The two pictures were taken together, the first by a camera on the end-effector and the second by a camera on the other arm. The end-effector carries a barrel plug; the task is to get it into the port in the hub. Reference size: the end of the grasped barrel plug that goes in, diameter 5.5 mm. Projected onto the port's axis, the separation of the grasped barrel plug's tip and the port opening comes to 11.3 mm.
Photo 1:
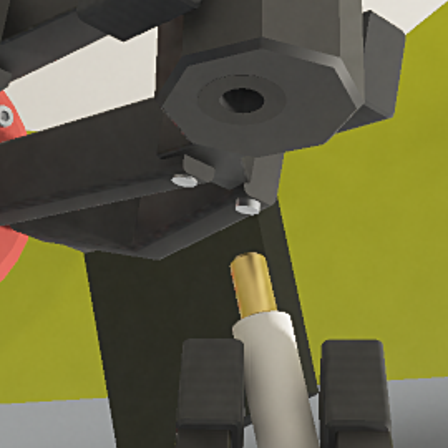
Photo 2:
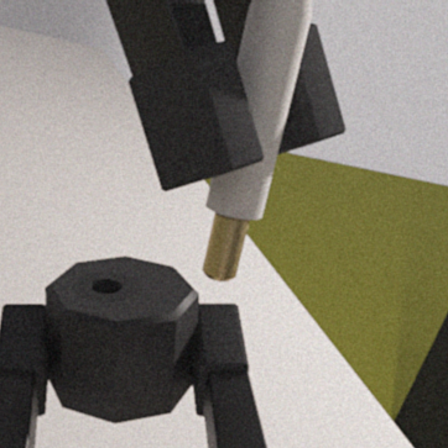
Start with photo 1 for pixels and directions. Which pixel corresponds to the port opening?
(242, 100)

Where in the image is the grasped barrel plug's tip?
(246, 258)

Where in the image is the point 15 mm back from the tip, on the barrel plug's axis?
(266, 348)

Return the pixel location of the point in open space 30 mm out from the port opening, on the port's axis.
(238, 306)

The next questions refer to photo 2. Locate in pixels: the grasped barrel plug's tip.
(217, 277)

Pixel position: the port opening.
(106, 286)

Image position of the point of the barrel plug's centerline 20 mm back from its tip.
(246, 153)

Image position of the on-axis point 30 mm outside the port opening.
(108, 127)

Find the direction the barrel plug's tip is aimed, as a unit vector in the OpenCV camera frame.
[-0.16, 0.92, 0.36]

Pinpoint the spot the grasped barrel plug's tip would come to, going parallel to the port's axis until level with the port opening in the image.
(212, 338)

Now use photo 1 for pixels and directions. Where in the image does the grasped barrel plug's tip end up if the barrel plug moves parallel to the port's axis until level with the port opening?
(247, 192)

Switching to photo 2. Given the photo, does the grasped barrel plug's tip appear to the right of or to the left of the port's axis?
Right

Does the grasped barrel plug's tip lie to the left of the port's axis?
No

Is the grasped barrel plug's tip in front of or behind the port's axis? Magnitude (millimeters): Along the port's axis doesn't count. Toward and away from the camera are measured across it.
17.1 mm in front

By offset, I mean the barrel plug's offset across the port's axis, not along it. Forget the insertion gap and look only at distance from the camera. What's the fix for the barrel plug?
Move it away from the camera.

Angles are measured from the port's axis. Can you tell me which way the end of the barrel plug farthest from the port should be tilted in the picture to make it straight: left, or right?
Left

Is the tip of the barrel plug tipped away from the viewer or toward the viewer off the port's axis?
Toward

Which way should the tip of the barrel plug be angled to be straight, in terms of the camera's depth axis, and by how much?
Away from the camera, 9°
